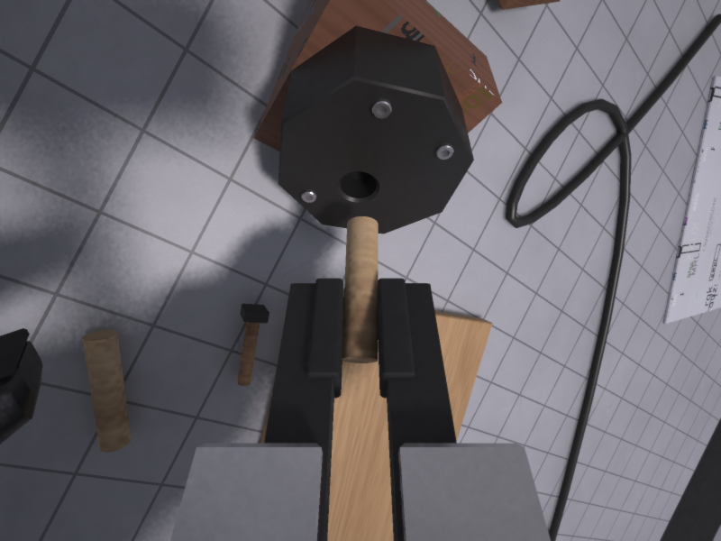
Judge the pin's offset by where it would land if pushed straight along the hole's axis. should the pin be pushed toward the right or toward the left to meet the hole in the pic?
toward the left
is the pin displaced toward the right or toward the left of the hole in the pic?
toward the right
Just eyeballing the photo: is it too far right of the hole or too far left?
It's too far right.
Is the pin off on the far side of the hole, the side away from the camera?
Yes
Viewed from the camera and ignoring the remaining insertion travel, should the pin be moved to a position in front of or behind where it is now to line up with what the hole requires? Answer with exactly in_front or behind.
in_front
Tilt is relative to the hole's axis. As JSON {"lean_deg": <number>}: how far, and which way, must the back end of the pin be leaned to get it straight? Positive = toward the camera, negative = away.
{"lean_deg": 9}
